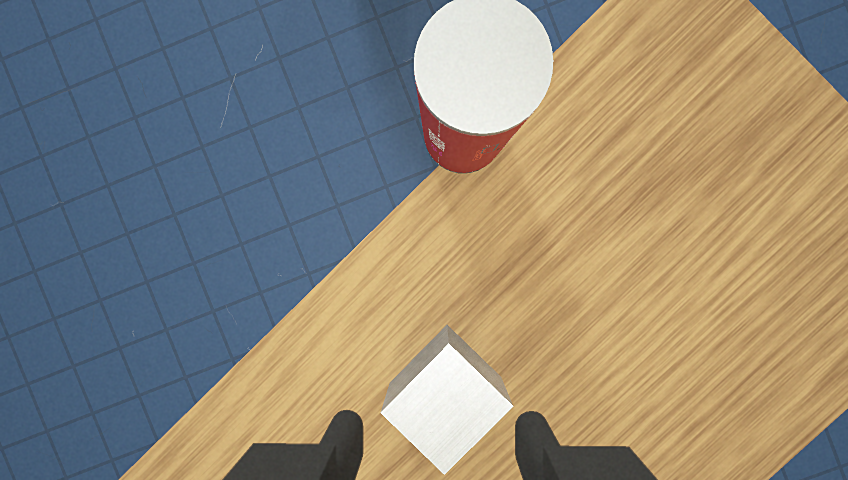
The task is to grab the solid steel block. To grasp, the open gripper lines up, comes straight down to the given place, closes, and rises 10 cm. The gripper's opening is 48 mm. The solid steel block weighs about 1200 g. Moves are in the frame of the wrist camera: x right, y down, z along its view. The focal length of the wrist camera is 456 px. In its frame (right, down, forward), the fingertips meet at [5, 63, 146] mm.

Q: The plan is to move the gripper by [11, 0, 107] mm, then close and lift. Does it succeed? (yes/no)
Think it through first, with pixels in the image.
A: Open fingertips: [408, 354] and [495, 354]
Their height above the table: 59 mm
Way in: clear.
Between the pads: nothing. They close 8 mm short of it.
Answer: no
